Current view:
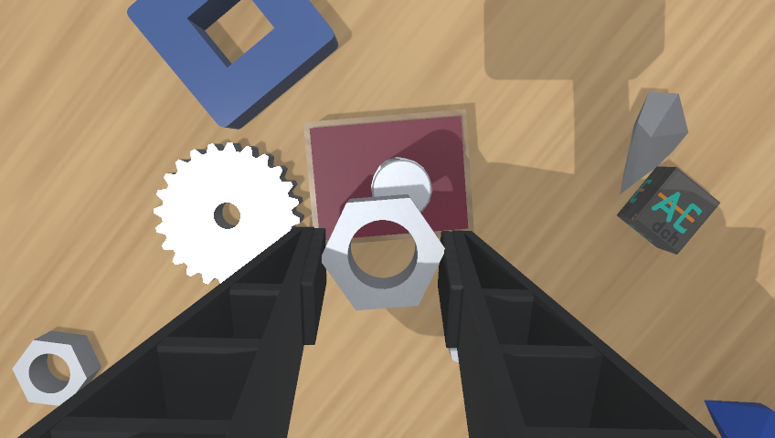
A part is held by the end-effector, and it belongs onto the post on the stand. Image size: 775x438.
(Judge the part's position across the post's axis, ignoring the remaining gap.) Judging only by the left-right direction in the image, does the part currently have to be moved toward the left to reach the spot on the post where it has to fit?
No
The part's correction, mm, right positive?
3.6 mm
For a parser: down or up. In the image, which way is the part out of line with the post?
down
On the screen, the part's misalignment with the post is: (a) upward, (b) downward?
(b) downward
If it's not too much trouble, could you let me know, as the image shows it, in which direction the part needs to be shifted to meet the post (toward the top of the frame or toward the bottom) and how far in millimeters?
Toward the top of the frame, 10.8 mm
